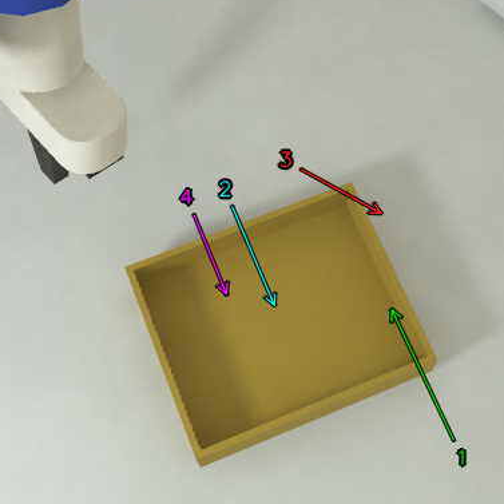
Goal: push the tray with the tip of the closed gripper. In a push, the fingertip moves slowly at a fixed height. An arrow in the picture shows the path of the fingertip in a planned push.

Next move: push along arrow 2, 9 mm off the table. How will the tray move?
It slides along with almost no turn.
